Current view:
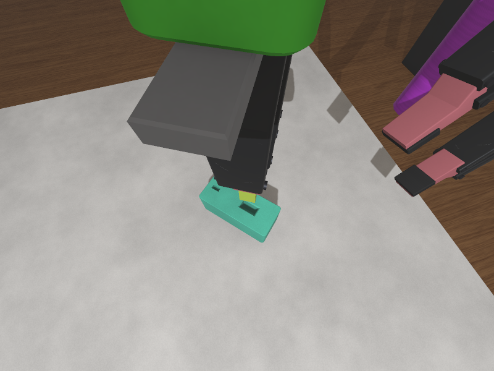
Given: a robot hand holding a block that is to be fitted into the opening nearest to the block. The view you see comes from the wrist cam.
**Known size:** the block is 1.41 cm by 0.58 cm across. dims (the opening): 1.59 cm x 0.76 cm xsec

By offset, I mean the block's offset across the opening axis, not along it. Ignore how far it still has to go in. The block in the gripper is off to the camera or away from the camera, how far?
Away from the camera, 6.5 mm.
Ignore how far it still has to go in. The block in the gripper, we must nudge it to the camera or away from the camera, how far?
To the camera, 6.5 mm.
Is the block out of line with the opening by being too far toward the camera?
No
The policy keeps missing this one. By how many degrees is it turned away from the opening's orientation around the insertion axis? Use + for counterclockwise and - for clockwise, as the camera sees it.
18.5°
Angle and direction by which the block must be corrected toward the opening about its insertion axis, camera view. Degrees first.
18.5° clockwise
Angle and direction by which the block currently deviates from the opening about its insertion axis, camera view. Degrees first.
18.5° counterclockwise
